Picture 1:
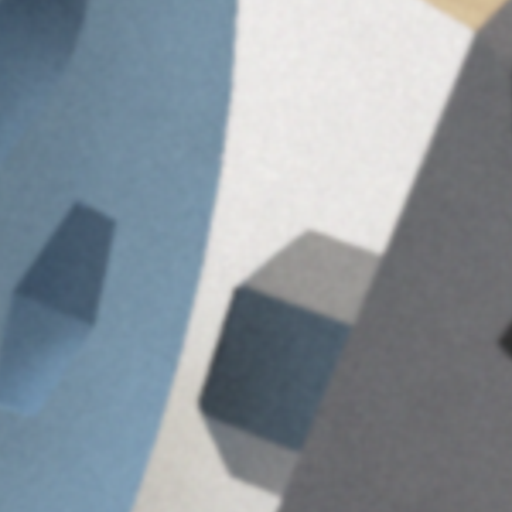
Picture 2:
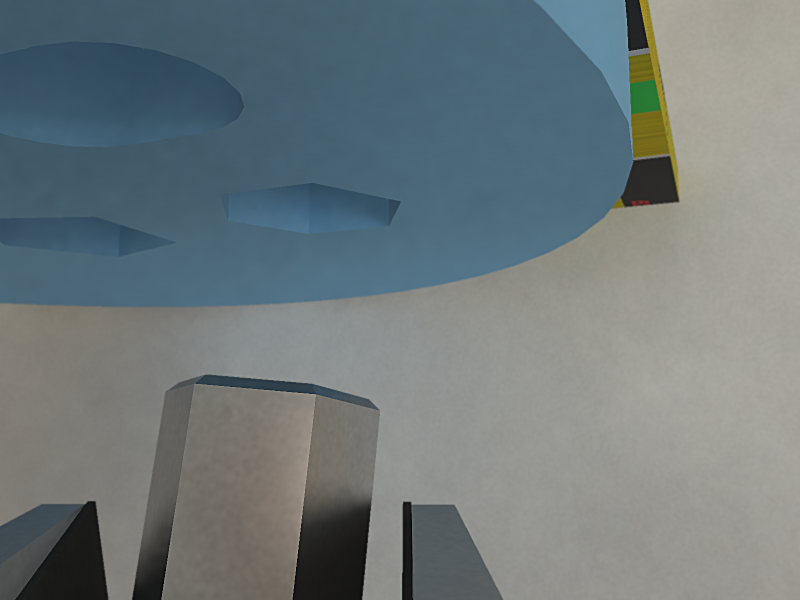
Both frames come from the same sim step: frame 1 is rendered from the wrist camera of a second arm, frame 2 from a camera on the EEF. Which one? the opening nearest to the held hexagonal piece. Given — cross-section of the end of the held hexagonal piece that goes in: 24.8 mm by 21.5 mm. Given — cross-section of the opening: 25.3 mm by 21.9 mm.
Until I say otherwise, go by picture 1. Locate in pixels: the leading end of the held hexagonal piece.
(258, 348)
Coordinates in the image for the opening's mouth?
(55, 310)
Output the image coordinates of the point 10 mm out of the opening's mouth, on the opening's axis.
(142, 346)
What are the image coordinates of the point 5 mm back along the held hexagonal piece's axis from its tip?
(303, 365)
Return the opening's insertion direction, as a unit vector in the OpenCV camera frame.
[-0.88, -0.33, 0.34]
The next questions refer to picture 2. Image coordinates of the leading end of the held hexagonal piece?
(273, 390)
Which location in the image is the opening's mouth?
(310, 211)
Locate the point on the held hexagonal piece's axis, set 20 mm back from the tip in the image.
(250, 573)
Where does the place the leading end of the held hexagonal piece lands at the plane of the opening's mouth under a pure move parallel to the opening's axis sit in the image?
(278, 195)
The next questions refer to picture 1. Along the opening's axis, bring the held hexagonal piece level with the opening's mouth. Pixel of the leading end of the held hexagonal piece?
(48, 262)
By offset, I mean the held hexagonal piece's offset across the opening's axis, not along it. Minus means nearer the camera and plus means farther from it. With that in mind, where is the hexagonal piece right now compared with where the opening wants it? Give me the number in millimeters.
-7 mm
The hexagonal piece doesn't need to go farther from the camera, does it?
Yes, it does.
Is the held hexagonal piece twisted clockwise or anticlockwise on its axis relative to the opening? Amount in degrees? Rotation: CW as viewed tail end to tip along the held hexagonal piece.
Clockwise, 22°
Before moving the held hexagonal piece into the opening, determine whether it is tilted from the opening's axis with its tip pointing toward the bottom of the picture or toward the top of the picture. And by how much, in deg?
Down, 1°
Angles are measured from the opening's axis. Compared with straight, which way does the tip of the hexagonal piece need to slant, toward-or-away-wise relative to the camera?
Toward the camera
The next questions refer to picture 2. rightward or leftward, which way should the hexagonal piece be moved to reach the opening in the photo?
rightward
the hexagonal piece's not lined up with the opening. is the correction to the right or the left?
to the right
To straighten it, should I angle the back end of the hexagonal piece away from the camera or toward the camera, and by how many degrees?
Away from the camera, 5 degrees
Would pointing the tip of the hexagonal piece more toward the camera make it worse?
No
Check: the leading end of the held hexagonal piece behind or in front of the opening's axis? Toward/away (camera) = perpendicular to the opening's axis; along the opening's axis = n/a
In front
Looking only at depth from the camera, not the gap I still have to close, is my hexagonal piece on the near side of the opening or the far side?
It's on the near side.
